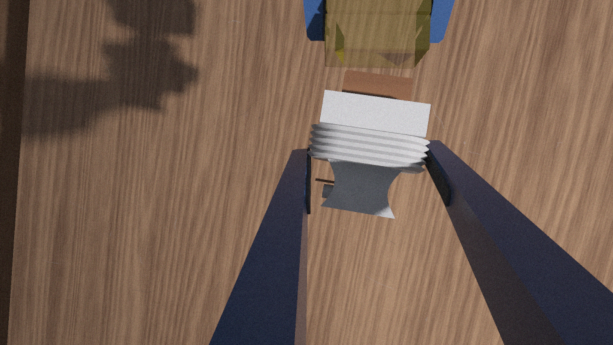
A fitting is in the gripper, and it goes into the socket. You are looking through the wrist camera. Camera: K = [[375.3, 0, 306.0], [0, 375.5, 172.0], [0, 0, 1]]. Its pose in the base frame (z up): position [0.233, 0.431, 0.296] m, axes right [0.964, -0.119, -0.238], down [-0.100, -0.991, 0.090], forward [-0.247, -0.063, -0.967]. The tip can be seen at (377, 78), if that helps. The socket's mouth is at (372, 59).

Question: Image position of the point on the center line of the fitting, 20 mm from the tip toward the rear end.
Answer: (369, 131)
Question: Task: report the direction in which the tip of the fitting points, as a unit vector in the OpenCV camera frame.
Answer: [0.16, -0.99, 0.02]
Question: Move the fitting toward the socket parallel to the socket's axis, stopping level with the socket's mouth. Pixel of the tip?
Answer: (378, 60)
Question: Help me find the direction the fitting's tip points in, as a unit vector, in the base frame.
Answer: [0.25, 0.96, -0.14]
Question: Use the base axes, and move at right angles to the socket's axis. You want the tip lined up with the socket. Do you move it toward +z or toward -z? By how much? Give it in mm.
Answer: 1 mm +z
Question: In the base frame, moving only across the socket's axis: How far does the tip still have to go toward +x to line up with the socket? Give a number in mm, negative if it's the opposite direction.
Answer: -2
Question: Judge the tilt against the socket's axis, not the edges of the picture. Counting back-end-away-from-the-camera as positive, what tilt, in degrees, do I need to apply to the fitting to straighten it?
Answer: 2 degrees
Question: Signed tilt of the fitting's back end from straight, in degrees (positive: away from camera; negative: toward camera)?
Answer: -2°
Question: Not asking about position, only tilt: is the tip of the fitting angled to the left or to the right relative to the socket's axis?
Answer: Right
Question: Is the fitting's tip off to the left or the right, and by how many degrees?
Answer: The right, 7°
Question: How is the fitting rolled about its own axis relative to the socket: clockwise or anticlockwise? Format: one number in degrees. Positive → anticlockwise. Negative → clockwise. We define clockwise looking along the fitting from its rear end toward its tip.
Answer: 2
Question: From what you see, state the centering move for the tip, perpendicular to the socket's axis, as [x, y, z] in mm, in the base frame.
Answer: [-2.0, 0.4, 1.0]
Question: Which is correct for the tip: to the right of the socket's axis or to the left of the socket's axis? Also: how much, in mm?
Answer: 2 mm right
